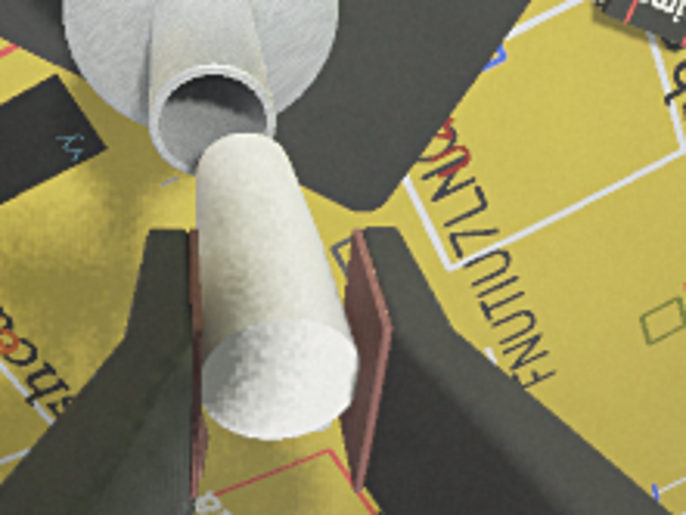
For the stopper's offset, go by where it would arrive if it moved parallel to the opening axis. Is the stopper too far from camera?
Yes
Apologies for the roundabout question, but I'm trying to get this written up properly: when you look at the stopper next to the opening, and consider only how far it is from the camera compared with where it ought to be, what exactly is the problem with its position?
It's too far from the camera
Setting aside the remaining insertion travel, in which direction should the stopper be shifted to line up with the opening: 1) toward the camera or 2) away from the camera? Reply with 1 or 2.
1
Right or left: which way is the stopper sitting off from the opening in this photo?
right
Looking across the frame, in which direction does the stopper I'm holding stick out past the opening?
To the right.
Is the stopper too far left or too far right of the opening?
right
